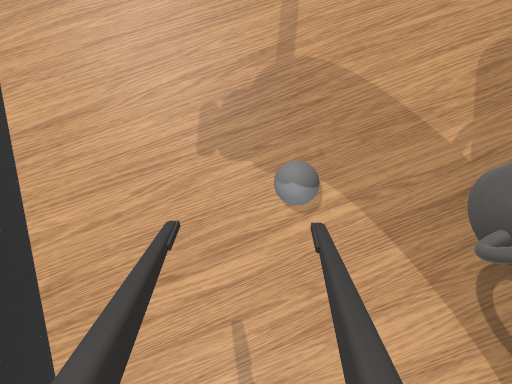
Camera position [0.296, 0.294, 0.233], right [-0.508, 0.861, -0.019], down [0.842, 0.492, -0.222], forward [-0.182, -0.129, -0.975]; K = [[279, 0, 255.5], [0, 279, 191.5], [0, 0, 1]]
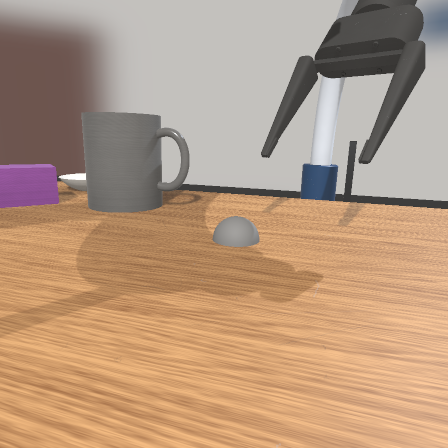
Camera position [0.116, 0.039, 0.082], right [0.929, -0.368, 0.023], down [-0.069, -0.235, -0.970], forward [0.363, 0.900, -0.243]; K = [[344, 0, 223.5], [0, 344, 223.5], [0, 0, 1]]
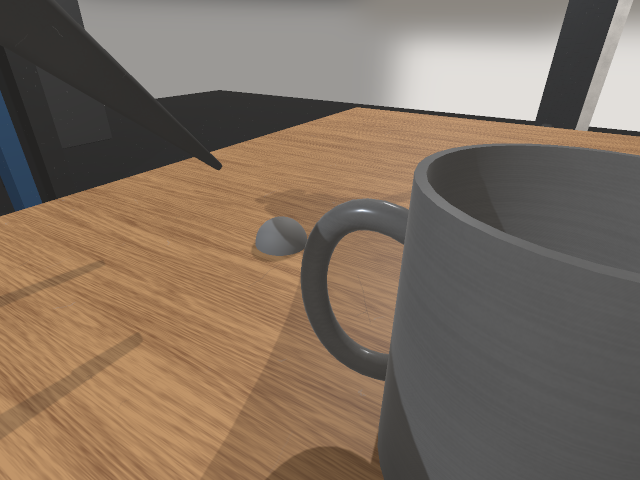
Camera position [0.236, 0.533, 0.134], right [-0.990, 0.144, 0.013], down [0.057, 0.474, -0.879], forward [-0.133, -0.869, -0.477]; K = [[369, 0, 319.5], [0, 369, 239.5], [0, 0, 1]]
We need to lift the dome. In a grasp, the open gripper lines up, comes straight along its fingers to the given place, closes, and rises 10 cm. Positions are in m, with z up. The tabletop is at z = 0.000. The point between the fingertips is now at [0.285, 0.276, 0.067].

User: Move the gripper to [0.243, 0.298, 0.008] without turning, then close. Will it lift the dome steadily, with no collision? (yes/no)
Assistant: no
